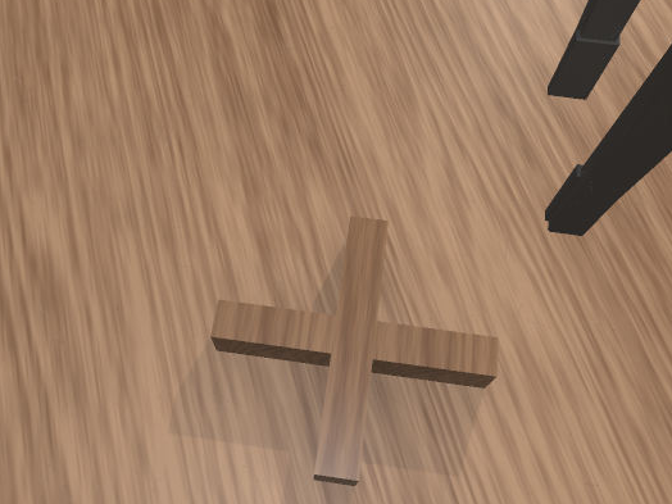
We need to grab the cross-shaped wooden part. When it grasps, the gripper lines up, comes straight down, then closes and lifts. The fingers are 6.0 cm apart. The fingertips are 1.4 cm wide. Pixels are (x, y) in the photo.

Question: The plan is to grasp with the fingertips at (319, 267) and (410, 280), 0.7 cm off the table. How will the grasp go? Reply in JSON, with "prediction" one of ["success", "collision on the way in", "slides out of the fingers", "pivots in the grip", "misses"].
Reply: {"prediction": "success"}
